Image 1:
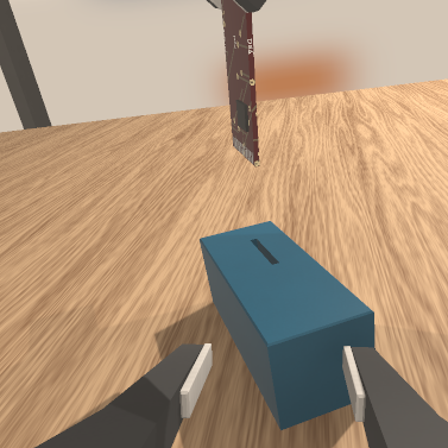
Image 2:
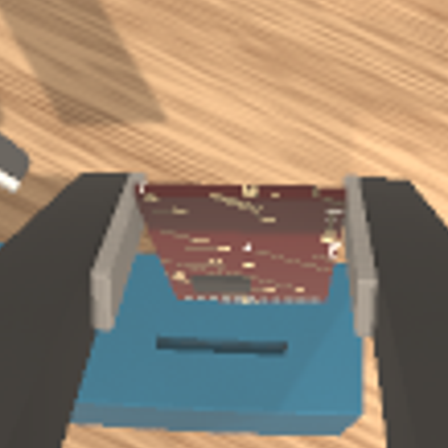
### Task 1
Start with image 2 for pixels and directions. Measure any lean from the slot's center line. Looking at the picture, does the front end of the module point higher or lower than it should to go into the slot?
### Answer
higher

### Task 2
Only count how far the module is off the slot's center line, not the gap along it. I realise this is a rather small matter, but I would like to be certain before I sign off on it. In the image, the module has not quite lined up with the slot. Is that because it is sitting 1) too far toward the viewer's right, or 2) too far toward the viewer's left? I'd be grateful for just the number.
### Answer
1

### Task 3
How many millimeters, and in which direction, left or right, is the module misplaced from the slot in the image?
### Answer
3 mm, right

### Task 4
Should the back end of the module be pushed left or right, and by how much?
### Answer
Right, 6°

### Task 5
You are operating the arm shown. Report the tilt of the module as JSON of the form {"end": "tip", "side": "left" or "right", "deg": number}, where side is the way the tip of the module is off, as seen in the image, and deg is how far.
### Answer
{"end": "tip", "side": "right", "deg": 6}

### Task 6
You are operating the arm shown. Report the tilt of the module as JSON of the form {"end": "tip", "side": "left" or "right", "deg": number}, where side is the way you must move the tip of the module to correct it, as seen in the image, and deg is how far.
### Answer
{"end": "tip", "side": "left", "deg": 6}
